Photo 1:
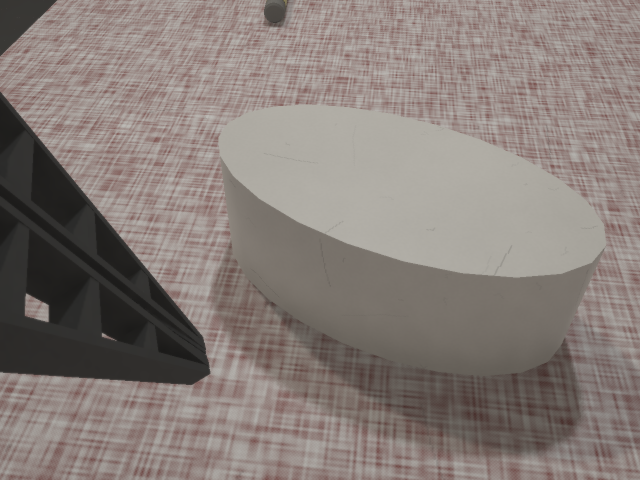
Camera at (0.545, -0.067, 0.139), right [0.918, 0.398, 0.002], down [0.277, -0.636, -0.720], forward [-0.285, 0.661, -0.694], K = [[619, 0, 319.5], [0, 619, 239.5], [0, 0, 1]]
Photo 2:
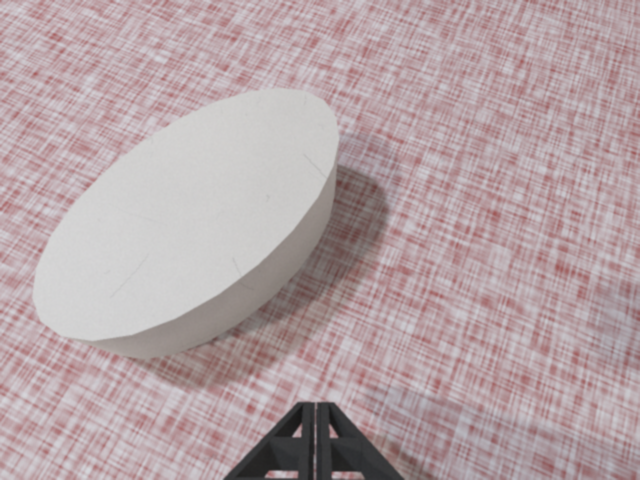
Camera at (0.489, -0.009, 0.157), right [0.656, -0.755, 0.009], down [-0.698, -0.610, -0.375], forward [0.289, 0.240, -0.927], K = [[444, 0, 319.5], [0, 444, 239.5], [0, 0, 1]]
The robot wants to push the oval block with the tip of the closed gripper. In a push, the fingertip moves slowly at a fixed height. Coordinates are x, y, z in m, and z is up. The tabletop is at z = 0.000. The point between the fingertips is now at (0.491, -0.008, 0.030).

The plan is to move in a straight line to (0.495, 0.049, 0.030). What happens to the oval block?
It slides, and turns clockwise by about 15° (seen from above).
